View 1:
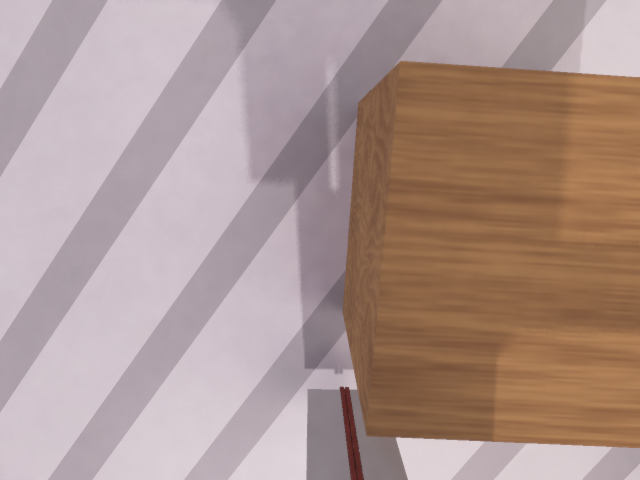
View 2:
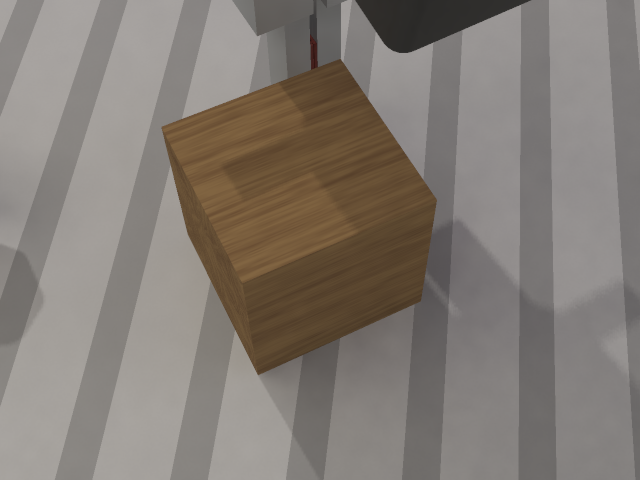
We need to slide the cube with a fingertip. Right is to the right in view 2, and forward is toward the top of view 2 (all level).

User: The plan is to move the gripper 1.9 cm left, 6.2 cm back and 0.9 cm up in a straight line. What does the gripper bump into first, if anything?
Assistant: The cube
